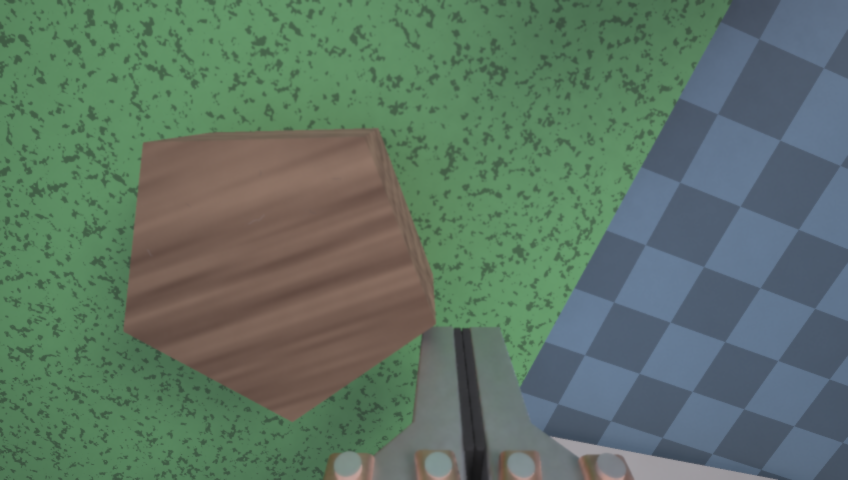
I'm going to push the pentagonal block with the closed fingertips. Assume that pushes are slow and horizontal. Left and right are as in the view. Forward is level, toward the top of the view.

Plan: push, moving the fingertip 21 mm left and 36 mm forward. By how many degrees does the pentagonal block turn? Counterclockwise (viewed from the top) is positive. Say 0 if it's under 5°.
40

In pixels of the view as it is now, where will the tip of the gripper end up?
[374, 222]

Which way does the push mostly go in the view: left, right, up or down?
up

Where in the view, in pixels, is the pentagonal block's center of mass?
[292, 257]

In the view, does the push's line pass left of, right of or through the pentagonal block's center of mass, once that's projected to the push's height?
Right of it

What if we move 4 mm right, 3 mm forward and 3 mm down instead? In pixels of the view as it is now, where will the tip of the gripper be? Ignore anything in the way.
[475, 341]

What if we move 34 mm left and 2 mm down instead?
[328, 356]

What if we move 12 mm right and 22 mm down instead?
[492, 318]

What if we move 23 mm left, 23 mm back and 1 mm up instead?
[373, 435]

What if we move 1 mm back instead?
[461, 362]
